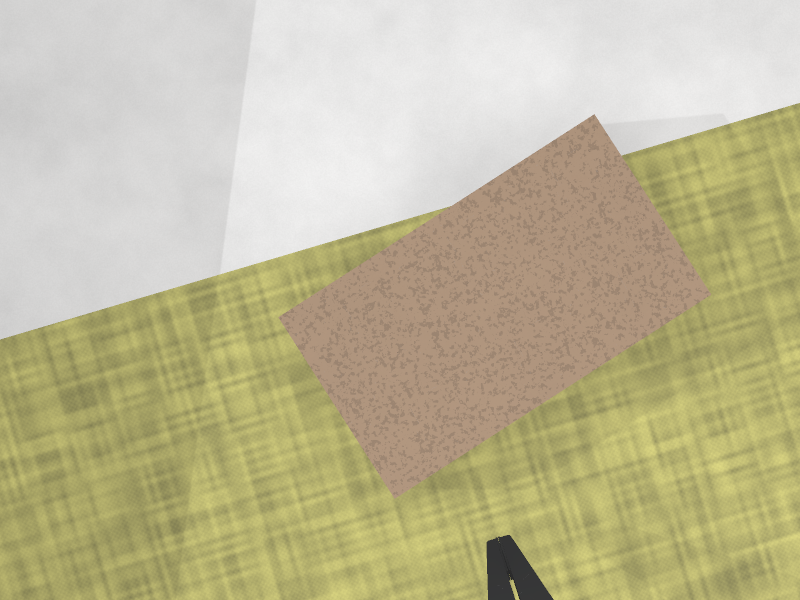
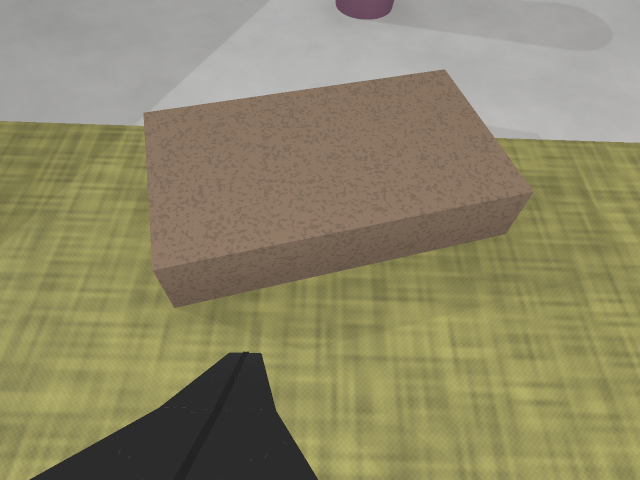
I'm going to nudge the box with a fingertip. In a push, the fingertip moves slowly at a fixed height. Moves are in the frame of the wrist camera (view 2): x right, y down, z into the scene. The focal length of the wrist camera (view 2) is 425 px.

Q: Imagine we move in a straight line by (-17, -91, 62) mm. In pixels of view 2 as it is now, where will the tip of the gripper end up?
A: (234, 159)

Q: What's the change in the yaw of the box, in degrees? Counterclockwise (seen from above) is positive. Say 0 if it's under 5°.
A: -29

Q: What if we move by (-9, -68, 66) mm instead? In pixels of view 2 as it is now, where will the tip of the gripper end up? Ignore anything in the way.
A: (251, 203)

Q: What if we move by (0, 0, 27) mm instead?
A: (256, 345)

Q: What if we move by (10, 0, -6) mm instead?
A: (270, 366)

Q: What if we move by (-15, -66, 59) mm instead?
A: (236, 206)

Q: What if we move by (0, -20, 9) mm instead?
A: (249, 307)

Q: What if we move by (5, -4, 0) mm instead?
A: (257, 352)
